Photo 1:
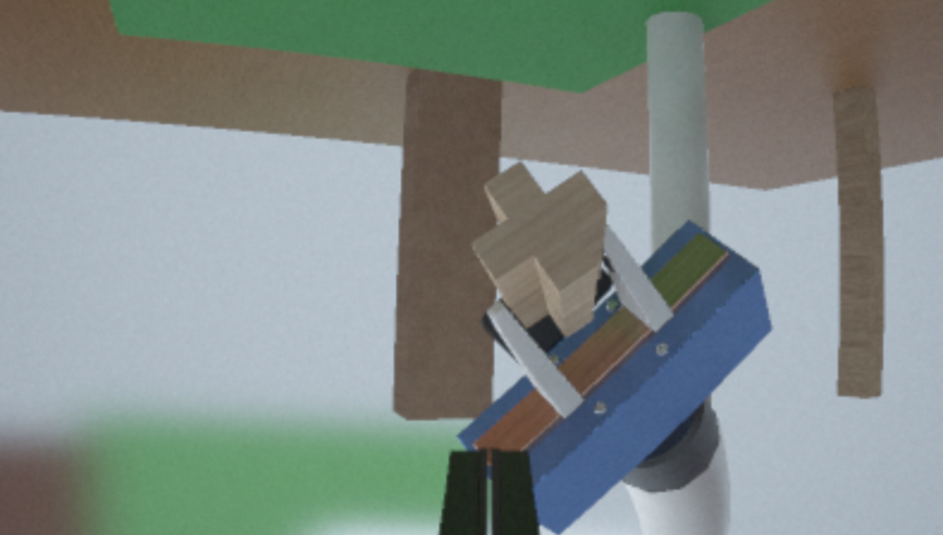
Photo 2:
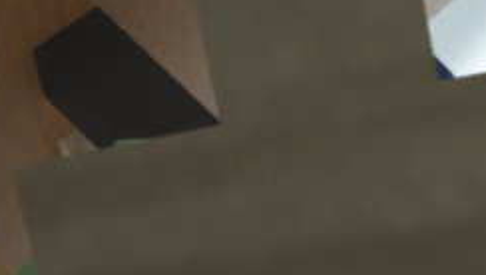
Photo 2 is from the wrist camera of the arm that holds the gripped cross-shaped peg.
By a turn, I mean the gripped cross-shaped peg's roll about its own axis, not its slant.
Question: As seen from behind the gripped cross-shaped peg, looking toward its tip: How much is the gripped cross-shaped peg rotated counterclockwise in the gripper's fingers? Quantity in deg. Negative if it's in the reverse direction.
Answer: 9

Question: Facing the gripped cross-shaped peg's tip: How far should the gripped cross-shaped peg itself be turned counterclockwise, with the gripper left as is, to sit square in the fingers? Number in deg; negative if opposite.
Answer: 9

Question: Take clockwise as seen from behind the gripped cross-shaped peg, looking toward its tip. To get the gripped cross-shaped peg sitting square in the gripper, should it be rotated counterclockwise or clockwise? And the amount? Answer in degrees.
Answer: clockwise, 9 degrees
